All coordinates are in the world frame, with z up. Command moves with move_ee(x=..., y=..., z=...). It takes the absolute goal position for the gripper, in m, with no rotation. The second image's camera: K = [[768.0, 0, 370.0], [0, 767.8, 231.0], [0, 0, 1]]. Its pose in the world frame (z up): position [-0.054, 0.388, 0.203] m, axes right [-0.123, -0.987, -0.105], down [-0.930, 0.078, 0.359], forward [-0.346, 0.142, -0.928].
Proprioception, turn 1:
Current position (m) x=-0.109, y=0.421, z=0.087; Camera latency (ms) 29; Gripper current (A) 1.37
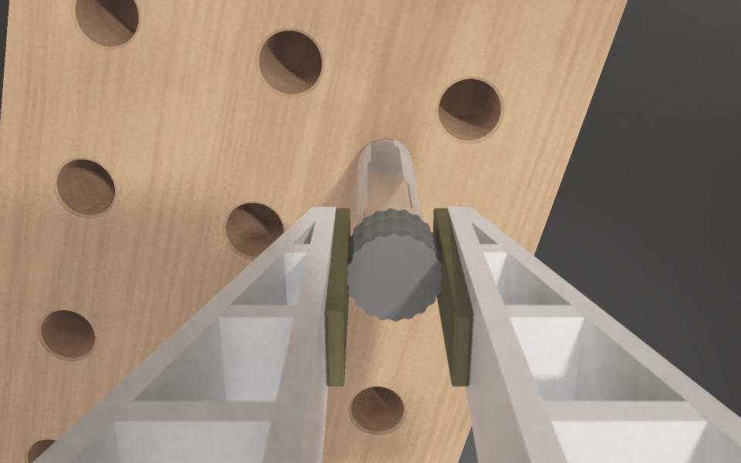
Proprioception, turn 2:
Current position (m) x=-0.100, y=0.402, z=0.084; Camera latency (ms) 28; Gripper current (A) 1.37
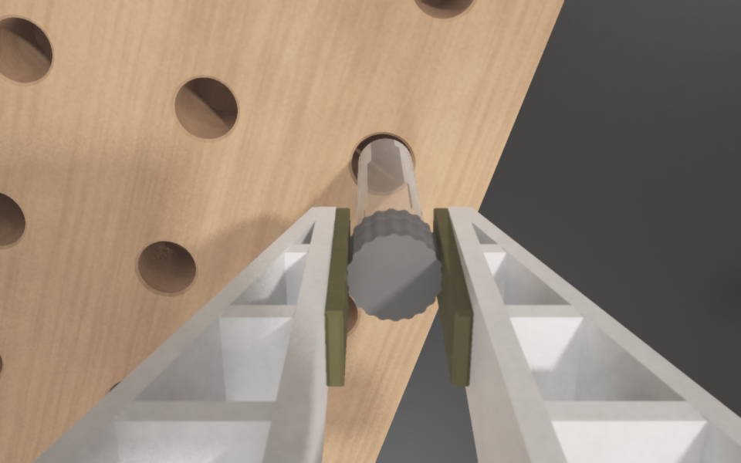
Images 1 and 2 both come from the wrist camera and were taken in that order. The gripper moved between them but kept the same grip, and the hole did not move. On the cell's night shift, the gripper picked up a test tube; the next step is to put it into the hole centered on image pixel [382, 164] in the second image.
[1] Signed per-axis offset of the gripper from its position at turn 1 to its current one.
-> x=0.009, y=-0.019, z=-0.003
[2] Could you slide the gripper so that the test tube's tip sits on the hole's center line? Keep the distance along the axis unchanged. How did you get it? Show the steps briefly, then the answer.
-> Now at x=-0.100, y=0.402, z=0.084
Move by x=0.000, y=0.001, z=0.000
x: -0.100 + 0.000 = -0.100
y: 0.402 + 0.001 = 0.403
z: 0.084 + 0.000 = 0.084
Final answer: move_ee(x=-0.100, y=0.403, z=0.084)
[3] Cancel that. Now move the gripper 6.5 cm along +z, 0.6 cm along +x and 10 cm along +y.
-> move_ee(x=-0.094, y=0.502, z=0.149)
